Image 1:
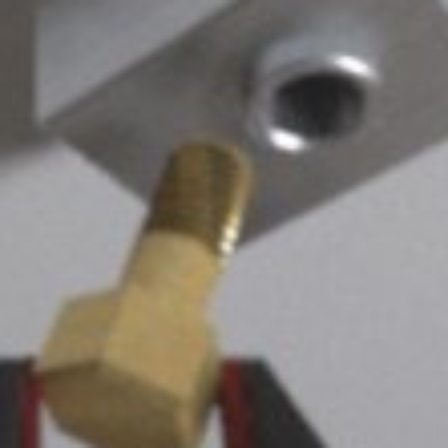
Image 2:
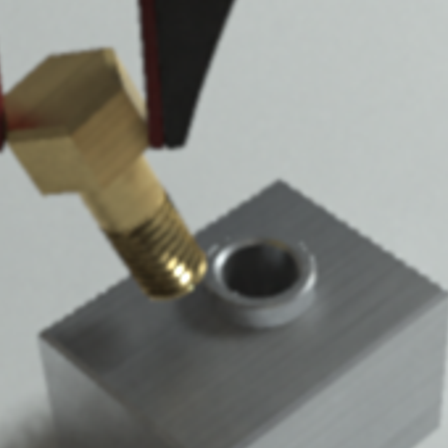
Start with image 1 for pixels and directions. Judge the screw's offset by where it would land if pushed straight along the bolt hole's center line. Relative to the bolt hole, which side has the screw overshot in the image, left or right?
Left

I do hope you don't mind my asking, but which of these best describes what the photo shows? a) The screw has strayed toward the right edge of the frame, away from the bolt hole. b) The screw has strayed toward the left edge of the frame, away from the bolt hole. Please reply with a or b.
b

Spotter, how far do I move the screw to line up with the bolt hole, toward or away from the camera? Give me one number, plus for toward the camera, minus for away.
+2.3 mm

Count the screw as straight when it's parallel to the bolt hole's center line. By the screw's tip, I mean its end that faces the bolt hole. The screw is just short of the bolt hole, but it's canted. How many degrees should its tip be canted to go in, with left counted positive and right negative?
+20.0°

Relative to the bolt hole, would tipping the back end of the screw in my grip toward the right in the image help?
Yes
